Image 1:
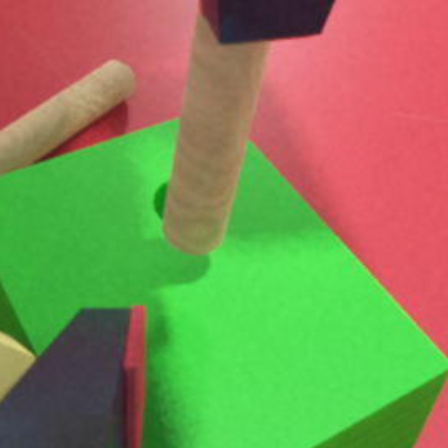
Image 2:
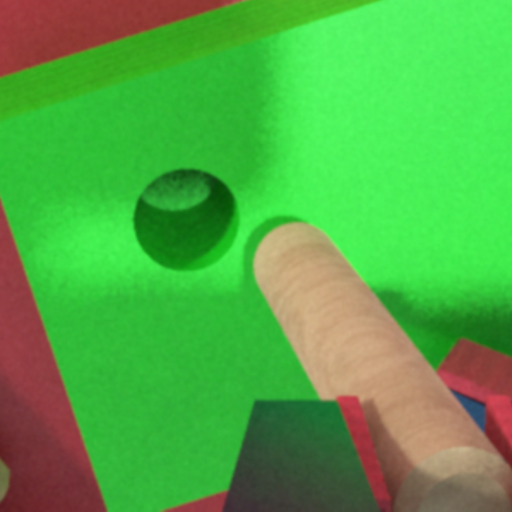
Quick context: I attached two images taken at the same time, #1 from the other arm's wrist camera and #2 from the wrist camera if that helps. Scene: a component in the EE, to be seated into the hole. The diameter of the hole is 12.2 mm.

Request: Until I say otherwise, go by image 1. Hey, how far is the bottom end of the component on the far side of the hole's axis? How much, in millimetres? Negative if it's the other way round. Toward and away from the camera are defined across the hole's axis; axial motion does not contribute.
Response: -11.7

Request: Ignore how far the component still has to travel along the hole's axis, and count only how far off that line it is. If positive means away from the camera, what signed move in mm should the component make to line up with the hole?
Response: +11.7 mm

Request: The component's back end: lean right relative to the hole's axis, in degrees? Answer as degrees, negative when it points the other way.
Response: 2.7

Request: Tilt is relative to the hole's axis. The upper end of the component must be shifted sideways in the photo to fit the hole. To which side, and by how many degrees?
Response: Left, 2.7°

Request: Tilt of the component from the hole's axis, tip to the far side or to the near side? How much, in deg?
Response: 2.5 deg to the far side

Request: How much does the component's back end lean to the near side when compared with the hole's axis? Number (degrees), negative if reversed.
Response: 2.5
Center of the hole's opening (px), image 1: (189, 203)
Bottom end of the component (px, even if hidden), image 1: (192, 234)
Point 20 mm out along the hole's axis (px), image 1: (201, 110)
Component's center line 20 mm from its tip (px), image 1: (211, 140)
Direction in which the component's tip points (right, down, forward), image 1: [-0.12, 0.76, 0.64]
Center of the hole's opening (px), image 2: (186, 220)
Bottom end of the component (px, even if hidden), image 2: (293, 260)
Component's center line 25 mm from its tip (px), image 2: (348, 343)
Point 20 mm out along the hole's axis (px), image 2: (200, 282)
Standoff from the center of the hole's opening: 5.9 mm
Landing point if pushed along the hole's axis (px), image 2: (286, 243)
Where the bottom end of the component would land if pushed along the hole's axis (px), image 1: (188, 260)

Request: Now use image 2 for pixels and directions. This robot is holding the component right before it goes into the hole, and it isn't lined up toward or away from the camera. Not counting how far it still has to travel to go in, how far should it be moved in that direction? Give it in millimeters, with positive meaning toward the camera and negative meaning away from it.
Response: +6.3 mm

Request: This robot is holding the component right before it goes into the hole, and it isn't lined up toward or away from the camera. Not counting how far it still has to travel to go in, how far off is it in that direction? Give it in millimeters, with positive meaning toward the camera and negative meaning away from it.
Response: -6.3 mm

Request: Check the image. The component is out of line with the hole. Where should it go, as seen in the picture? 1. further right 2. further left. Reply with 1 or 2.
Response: 2

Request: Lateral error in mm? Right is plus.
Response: 10.0 mm
